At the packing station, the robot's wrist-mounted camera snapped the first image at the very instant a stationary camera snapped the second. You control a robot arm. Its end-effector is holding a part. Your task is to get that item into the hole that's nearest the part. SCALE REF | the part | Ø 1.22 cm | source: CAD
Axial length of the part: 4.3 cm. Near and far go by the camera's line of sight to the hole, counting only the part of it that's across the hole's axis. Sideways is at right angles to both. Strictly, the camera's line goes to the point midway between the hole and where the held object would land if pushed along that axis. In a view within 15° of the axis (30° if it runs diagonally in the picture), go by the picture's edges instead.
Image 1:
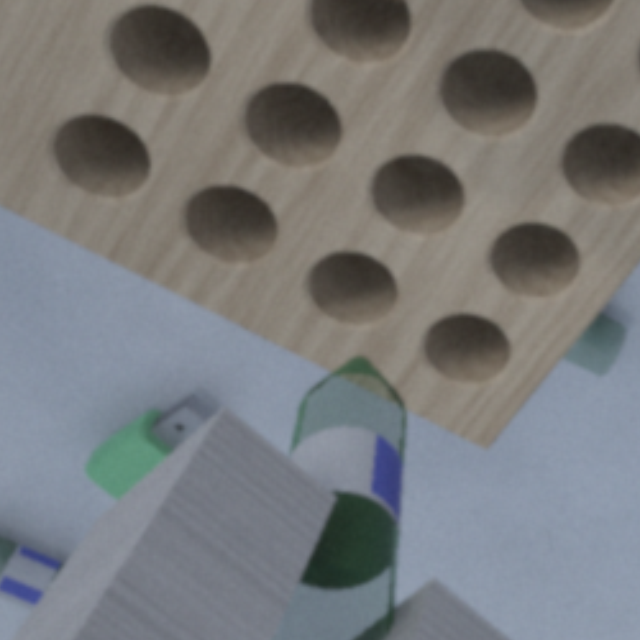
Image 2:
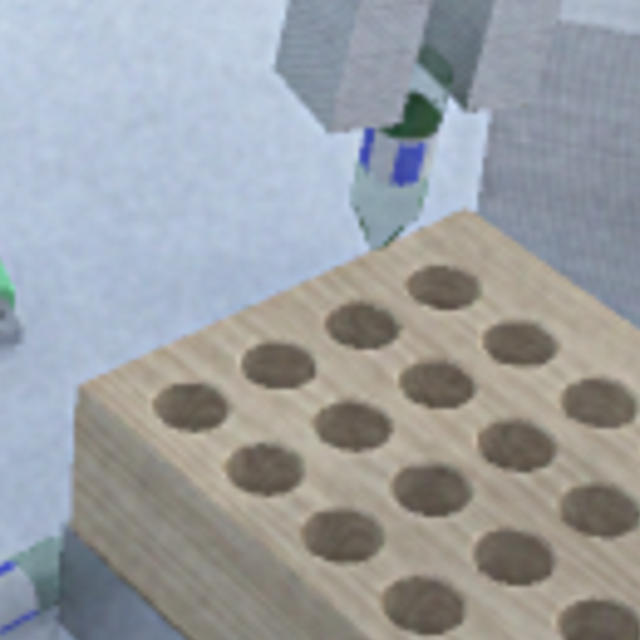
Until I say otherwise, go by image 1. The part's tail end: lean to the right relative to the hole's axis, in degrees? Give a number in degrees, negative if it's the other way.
6
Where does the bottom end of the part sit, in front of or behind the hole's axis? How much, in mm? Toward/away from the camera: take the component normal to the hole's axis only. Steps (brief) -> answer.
Image 1: tip at [359, 366], hole at [417, 197]
Image 2: tip at [376, 244], hole at [352, 423]
Let g be the gap along the axis, d the offset away from image 1's camera, and s the offset to the right in image 1
s ≈ 0.1 mm
In image 1 it looks 21.7 mm out along the axis: 0.54 g + 0.84 d = 21.7
In image 2 it looks 31.4 mm out along the axis: 0.76 g + 0.33 d - 0.56 s = 31.4
Solving: g = 41.9 mm, d = -1.1 mm
Answer: 1.1 mm in front
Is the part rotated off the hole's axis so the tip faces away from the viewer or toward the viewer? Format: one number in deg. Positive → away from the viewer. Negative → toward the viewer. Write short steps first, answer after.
If it were straight, the part would be seen about 40° from end-on
It's seen about 32° from end-on
Its tail end leans 40 - 32 = 8° toward the viewer, so its tip points away from the viewer
Answer: 8
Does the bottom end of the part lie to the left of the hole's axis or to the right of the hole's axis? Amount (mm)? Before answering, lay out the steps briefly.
Tip at [359, 366], hole at [417, 197]
Gap along the axis ≈ 41.7 mm
Pushed straight in, it lands at [419, 193]
Its miss has a component of 0.4 px to the right
Scale that way ≈ 6.73 px/mm
Offset = 0.4 / 6.73 = 0.1 mm
Answer: 0.1 mm right
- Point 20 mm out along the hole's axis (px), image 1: [391, 271]
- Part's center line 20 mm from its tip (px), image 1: [346, 467]
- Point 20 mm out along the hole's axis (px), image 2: [362, 339]
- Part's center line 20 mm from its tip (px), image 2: [394, 165]
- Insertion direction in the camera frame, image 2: [0.00, 0.80, 0.60]
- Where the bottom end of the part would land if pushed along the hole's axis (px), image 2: [355, 425]
